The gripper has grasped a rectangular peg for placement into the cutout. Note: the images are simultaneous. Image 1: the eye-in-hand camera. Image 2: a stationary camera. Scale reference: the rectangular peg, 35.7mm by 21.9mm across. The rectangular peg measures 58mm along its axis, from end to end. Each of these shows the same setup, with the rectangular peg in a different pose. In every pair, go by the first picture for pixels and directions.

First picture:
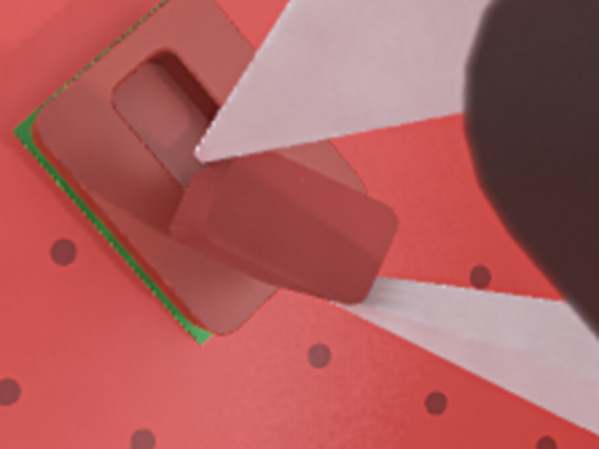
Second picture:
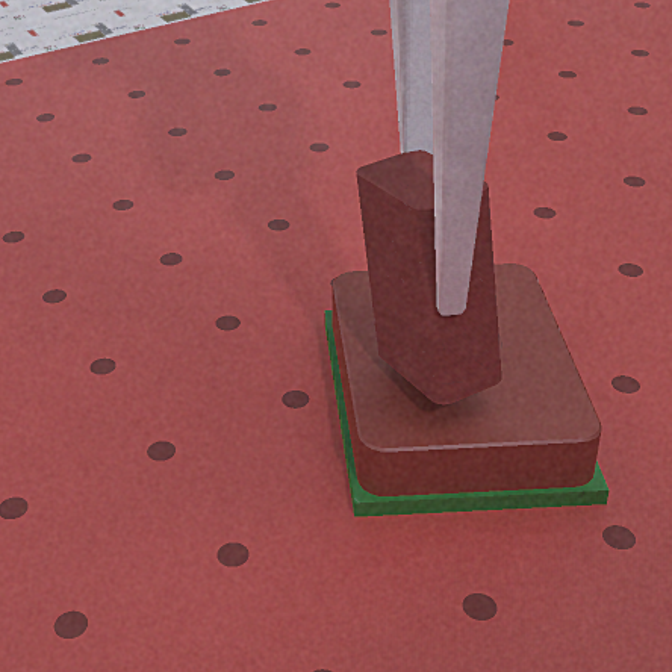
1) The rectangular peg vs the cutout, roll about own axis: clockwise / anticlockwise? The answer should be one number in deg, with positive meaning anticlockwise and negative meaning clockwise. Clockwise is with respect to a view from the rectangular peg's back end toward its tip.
23
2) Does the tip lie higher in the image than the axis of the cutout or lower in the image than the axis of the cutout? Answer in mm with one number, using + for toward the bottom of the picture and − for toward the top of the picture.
34.1

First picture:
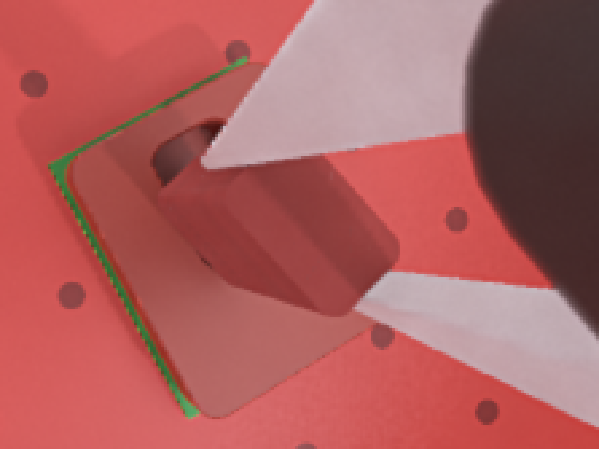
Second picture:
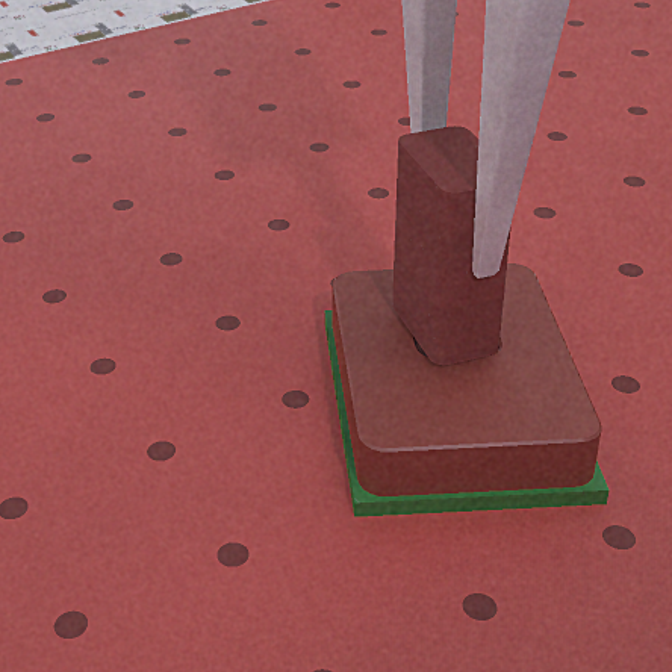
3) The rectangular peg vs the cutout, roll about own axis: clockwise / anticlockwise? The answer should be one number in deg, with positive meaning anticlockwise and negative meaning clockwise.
15
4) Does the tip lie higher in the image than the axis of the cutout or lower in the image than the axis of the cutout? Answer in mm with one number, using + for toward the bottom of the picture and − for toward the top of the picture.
7.7

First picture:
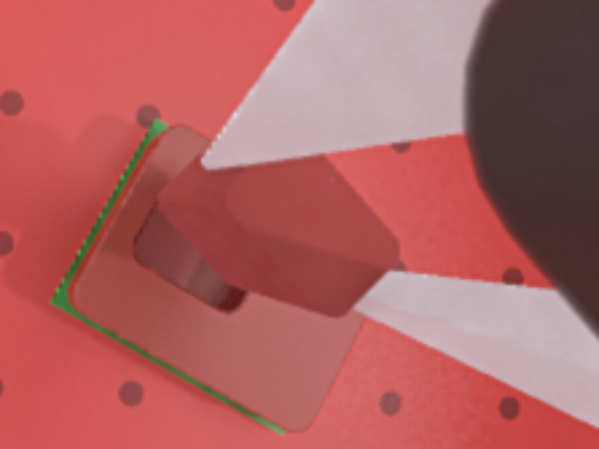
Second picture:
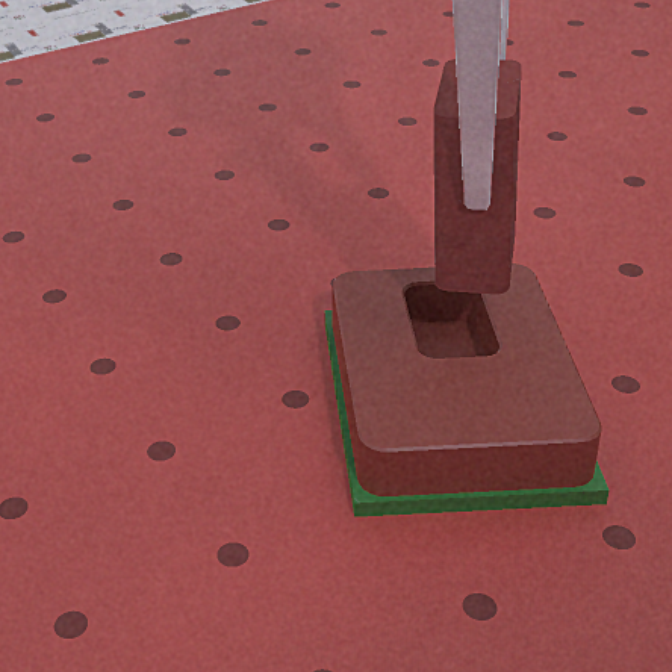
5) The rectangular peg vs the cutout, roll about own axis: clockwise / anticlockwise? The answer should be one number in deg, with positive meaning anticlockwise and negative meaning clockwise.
-16
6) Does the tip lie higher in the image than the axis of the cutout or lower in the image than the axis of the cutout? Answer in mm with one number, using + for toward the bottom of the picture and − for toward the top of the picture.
-8.9

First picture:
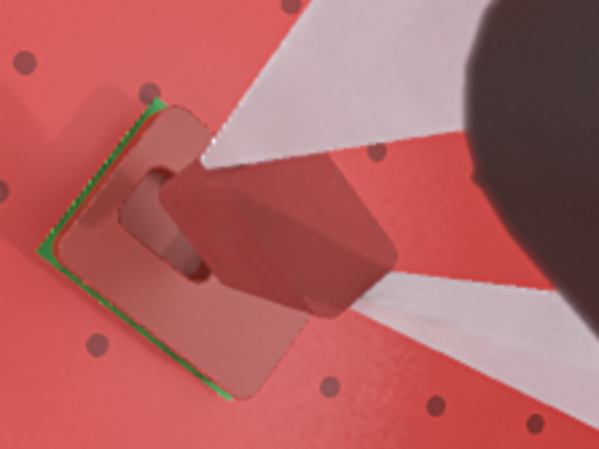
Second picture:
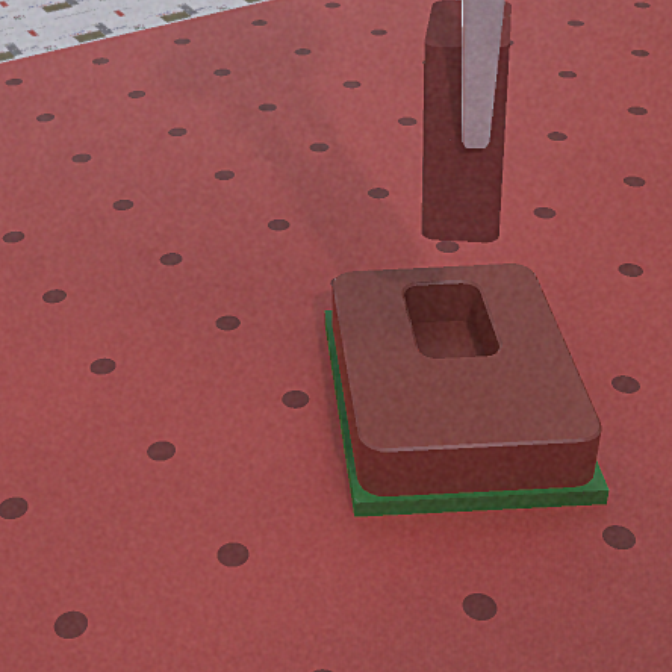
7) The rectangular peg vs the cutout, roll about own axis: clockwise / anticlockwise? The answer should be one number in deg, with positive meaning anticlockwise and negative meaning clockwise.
-14
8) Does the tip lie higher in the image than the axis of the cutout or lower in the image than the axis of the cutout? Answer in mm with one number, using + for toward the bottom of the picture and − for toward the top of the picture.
-2.2
